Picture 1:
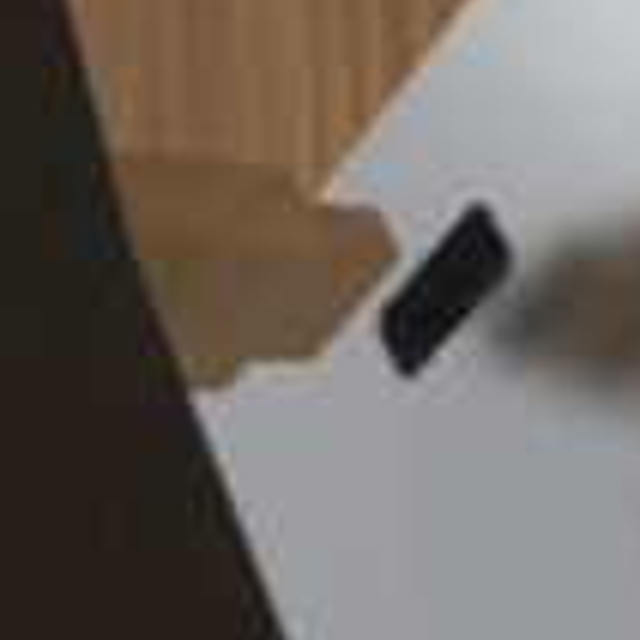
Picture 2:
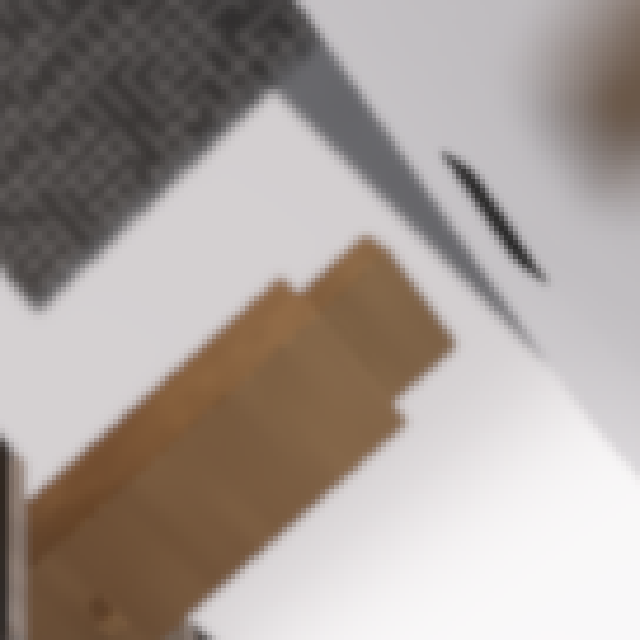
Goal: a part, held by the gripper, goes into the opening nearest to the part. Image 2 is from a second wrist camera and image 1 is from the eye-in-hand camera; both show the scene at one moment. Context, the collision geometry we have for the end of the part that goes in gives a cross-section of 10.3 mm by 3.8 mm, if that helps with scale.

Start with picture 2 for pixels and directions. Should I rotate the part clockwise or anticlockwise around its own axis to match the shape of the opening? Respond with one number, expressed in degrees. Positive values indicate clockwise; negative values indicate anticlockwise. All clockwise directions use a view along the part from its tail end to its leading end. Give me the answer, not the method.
0.0
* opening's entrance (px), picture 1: (441, 292)
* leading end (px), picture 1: (344, 286)
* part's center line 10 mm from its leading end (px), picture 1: (192, 278)
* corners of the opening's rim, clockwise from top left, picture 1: (481, 191), (520, 263), (404, 389), (370, 319)
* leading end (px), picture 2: (413, 289)
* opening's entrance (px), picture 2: (495, 218)
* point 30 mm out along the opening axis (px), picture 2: (154, 519)
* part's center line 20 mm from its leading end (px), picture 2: (188, 488)
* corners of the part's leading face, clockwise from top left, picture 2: (366, 232), (390, 251), (460, 345), (434, 325)
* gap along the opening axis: 7 mm
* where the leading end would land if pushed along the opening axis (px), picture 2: (494, 218)
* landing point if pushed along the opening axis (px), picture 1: (441, 292)
